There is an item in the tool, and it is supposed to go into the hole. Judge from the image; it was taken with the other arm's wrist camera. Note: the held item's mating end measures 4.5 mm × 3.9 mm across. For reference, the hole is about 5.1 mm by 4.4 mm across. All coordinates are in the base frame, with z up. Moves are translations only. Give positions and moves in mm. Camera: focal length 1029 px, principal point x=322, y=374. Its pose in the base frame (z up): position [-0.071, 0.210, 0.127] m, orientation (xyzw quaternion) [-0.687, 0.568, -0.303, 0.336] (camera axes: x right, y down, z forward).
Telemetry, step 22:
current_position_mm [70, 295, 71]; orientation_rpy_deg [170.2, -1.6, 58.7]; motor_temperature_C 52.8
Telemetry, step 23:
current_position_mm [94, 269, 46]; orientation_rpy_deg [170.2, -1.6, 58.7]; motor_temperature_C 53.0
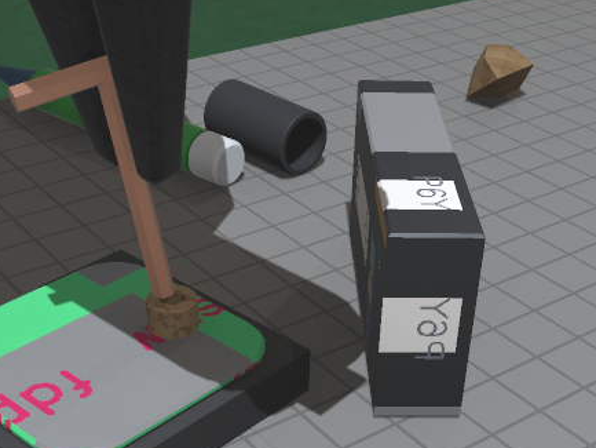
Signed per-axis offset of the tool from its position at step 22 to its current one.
[24, -26, -25]

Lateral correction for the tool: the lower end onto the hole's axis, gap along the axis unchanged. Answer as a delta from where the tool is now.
[0, -2, 0]
